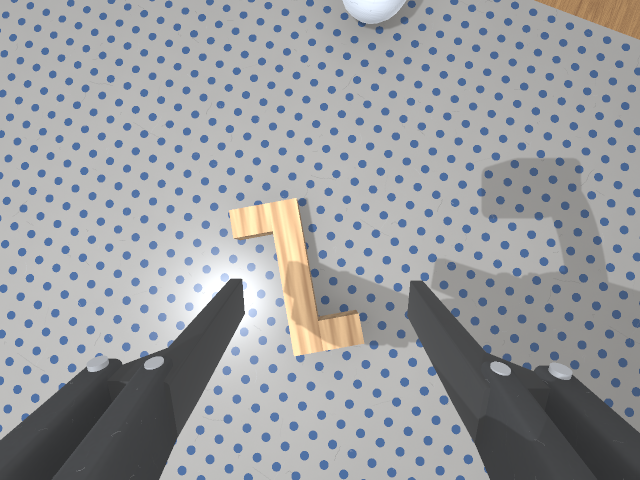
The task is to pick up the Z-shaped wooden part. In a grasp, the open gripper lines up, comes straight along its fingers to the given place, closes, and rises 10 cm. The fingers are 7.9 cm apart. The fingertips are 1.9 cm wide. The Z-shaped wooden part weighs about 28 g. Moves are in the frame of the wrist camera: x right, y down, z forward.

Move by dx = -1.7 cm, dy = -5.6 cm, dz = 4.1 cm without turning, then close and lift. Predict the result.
The fingers miss it, and close on air.

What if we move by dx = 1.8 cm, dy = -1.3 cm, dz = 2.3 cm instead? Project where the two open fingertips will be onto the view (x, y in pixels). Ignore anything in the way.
(287, 265) and (429, 267)

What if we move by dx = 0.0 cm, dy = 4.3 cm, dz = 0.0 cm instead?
(243, 386) and (408, 389)

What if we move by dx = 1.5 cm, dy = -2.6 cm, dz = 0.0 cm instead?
(275, 243) and (441, 244)

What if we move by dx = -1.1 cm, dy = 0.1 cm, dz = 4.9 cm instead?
(247, 284) and (368, 285)

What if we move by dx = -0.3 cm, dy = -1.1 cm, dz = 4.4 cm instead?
(257, 266) and (382, 267)

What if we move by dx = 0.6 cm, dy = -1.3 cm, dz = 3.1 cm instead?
(267, 263) and (402, 265)

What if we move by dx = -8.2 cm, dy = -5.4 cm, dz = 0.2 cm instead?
(77, 185) and (238, 186)
